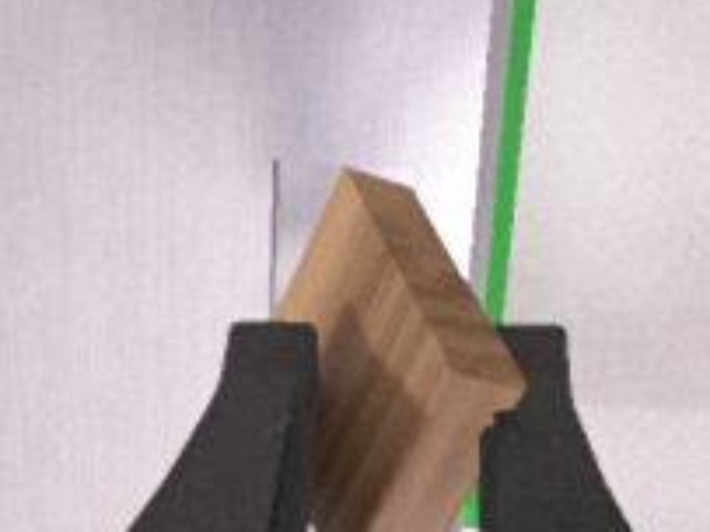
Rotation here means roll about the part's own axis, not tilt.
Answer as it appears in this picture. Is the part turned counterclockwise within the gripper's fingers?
no
